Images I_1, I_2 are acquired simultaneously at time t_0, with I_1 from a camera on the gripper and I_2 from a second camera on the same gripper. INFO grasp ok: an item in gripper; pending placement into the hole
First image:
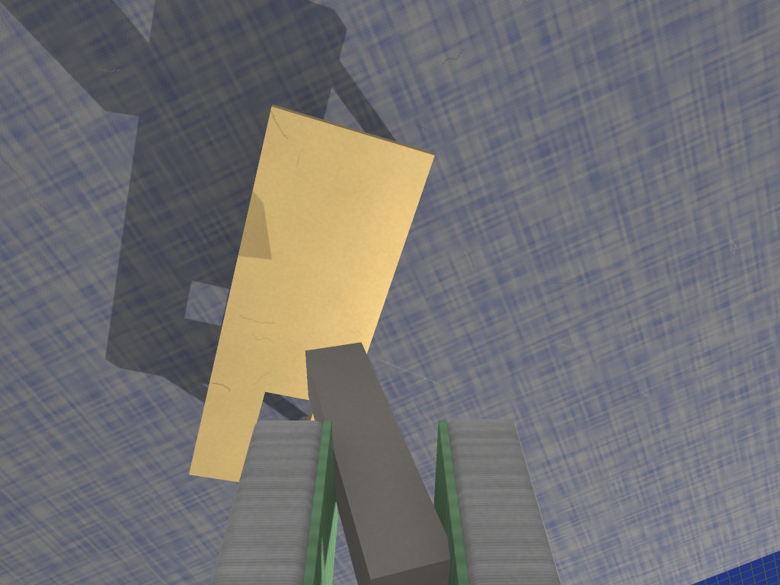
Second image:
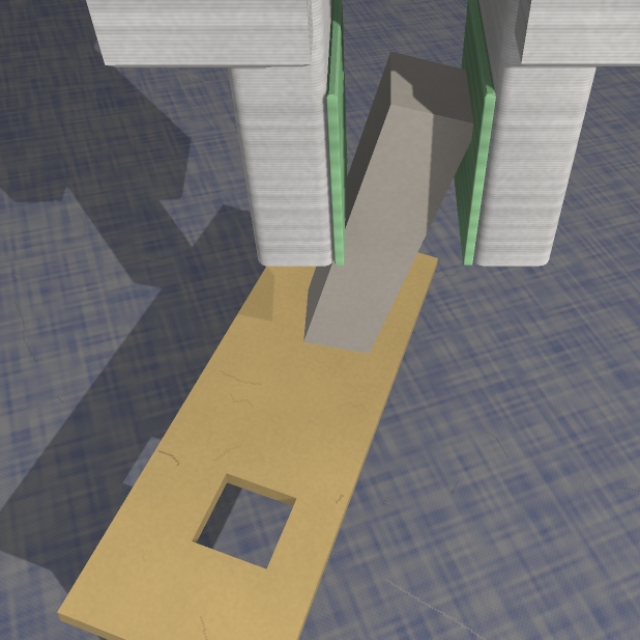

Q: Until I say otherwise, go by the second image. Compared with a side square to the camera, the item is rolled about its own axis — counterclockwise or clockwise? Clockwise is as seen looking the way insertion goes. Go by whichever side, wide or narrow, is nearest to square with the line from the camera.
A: counterclockwise

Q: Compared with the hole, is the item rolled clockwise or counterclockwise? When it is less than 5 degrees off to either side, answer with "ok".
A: counterclockwise

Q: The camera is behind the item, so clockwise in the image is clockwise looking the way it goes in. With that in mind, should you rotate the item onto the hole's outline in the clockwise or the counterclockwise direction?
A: Rotate it in the clockwise direction.

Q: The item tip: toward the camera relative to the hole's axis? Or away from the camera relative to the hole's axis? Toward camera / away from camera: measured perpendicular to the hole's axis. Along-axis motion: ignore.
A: away

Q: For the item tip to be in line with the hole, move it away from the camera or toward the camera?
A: toward

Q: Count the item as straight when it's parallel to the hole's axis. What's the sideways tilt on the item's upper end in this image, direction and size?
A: Right, 9.7°

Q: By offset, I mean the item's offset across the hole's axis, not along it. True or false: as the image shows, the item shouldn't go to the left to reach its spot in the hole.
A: False

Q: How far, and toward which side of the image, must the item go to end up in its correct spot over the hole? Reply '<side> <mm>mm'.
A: left 13.9mm

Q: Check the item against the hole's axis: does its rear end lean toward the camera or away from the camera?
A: toward
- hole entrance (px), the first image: (285, 417)
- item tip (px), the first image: (334, 369)
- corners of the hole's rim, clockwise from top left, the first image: (265, 391), (316, 401), (303, 441), (253, 433)
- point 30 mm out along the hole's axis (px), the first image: (278, 505)
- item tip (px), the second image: (338, 320)
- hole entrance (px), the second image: (245, 519)
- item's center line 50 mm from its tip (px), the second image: (428, 99)
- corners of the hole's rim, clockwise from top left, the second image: (226, 473), (296, 498), (266, 569), (191, 541)
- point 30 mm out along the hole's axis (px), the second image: (244, 416)
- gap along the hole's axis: 20.8 mm
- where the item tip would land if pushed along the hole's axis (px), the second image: (330, 391)
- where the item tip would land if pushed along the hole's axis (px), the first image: (332, 322)

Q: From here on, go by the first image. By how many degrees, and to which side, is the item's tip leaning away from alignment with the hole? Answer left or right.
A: 10.1 degrees, left
